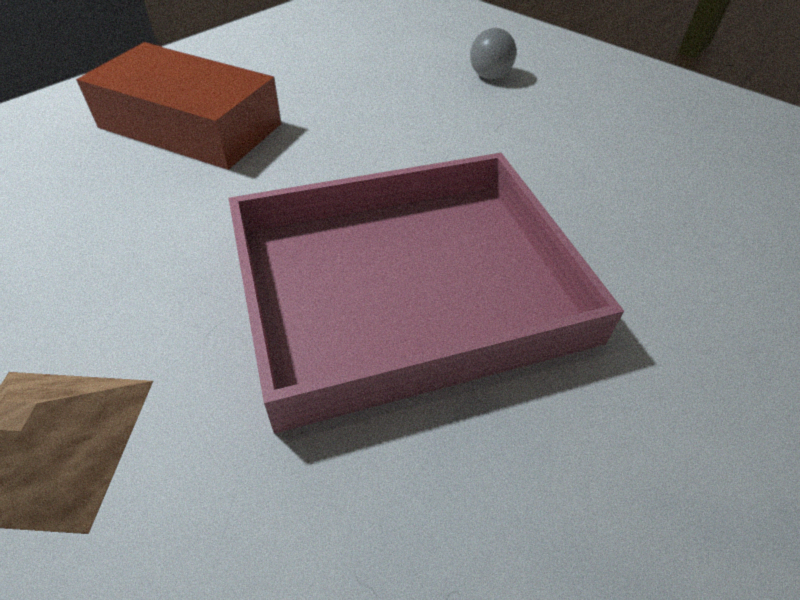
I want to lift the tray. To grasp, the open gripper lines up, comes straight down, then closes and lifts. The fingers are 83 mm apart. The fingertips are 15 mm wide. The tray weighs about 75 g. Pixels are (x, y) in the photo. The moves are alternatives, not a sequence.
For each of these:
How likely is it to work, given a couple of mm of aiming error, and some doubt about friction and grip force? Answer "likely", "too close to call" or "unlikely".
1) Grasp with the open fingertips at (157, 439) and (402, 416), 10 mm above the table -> unlikely
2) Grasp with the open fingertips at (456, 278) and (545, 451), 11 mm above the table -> likely
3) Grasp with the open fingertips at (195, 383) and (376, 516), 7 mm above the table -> unlikely
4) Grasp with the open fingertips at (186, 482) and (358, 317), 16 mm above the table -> likely
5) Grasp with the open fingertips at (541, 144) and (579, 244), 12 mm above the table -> unlikely
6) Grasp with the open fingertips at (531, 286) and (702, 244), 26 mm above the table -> unlikely
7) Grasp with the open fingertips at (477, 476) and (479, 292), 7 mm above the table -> likely
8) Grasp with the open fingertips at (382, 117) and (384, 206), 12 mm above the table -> likely
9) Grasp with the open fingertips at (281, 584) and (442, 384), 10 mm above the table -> unlikely
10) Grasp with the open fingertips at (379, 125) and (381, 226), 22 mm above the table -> too close to call
